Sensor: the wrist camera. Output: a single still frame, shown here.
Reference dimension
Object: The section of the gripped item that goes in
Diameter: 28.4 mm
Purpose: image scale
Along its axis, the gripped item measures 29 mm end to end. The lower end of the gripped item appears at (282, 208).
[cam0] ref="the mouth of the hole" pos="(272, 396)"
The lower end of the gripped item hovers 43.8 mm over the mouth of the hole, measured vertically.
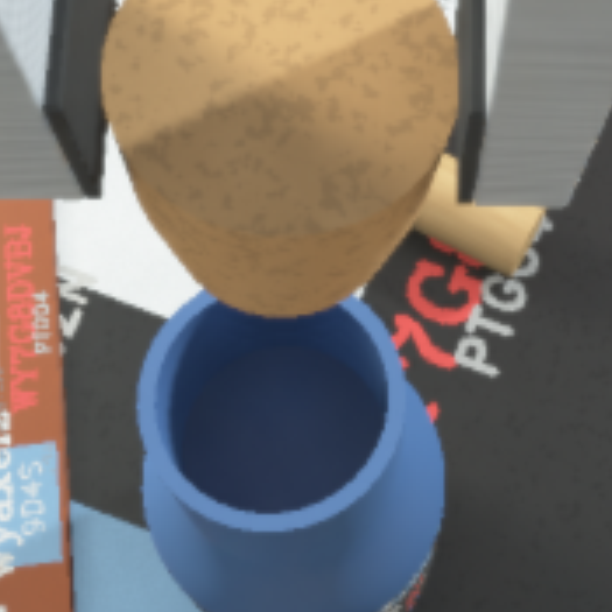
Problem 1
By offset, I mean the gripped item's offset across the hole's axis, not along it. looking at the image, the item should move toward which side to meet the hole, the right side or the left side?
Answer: the left side

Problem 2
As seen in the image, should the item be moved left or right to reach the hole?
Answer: Left

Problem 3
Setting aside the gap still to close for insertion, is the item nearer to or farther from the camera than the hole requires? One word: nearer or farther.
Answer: farther

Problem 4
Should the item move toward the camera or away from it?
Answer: toward

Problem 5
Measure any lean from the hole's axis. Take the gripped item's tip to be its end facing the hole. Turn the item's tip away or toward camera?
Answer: away

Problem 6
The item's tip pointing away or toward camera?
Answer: toward

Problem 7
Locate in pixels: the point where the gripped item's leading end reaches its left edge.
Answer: (168, 229)

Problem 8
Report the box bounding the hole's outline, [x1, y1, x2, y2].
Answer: [154, 285, 388, 513]

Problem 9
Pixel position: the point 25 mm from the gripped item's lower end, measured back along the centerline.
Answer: (282, 93)

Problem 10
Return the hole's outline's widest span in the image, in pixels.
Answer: 235 px

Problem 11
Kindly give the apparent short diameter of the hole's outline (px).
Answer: 225 px

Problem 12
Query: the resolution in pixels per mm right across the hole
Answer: 8.1

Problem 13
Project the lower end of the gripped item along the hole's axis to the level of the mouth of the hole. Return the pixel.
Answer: (302, 328)
